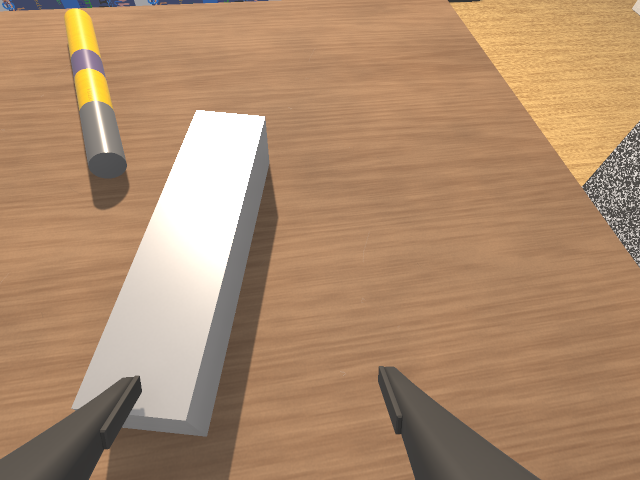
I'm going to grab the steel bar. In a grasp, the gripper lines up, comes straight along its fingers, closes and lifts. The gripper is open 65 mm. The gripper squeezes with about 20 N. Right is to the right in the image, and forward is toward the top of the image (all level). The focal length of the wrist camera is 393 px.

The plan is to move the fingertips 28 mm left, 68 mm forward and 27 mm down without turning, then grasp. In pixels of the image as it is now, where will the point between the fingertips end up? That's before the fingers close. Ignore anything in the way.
(215, 231)

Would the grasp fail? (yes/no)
no

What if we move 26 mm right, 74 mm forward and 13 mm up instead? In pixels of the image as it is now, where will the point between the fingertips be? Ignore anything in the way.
(350, 158)

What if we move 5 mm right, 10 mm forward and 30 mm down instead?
(285, 371)

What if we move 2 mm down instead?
(261, 380)

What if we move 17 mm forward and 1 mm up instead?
(266, 320)
